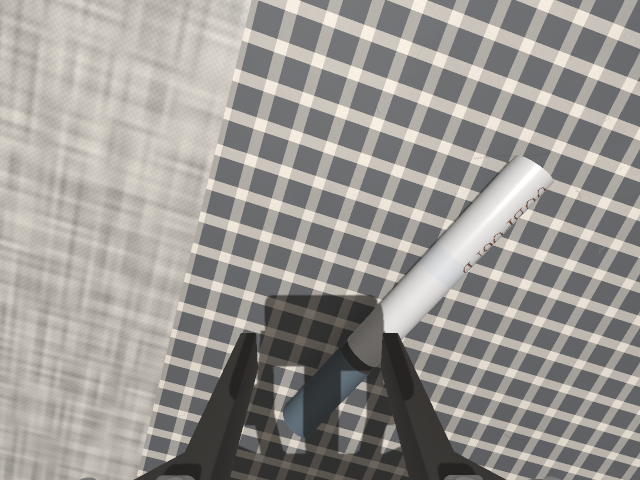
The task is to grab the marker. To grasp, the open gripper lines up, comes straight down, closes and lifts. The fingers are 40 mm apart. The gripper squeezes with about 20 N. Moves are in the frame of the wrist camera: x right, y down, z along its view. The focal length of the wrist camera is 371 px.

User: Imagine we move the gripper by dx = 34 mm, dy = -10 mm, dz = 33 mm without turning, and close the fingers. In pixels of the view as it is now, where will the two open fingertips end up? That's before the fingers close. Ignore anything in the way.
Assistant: [353, 304] and [450, 303]

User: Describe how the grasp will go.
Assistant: It's held firmly, and lifts cleanly.
